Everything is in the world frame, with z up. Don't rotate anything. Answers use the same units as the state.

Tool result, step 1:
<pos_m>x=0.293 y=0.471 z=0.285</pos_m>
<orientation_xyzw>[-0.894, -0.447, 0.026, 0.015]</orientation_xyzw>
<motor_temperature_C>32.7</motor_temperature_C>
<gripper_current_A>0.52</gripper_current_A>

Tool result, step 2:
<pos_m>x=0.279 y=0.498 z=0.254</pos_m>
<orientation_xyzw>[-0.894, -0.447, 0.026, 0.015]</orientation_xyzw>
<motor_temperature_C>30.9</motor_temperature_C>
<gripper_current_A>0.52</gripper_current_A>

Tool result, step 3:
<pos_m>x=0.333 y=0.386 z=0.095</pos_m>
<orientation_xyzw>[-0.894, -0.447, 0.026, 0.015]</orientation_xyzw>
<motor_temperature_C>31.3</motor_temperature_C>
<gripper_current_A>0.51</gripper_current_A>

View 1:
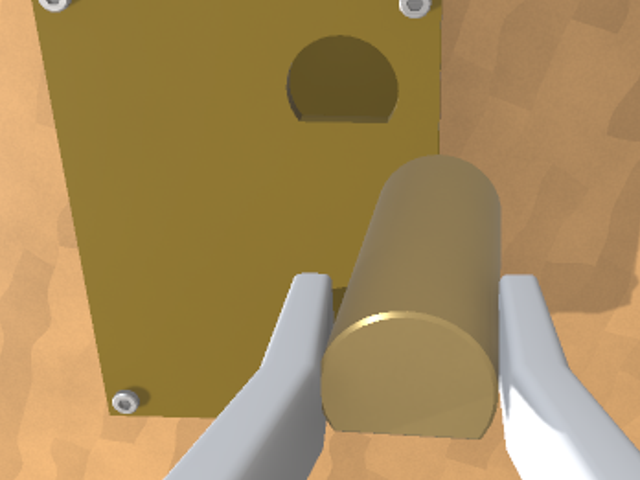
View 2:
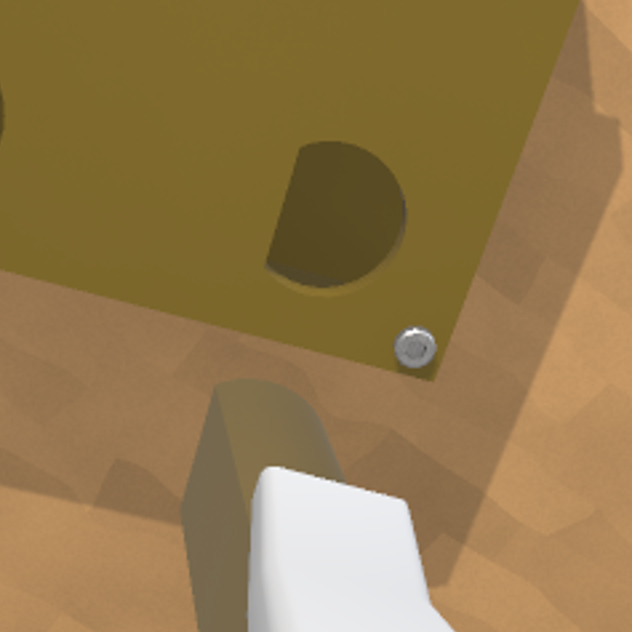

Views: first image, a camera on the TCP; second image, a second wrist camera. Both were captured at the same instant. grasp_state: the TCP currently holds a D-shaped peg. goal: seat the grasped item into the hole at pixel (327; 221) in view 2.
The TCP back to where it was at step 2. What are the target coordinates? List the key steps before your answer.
Now at x=0.333 y=0.386 z=0.095
Move by x=-0.054 y=0.112 z=0.159
x: 0.333 - 0.054 = 0.279
y: 0.386 + 0.112 = 0.498
z: 0.095 + 0.159 = 0.254
Answer: x=0.279 y=0.498 z=0.254
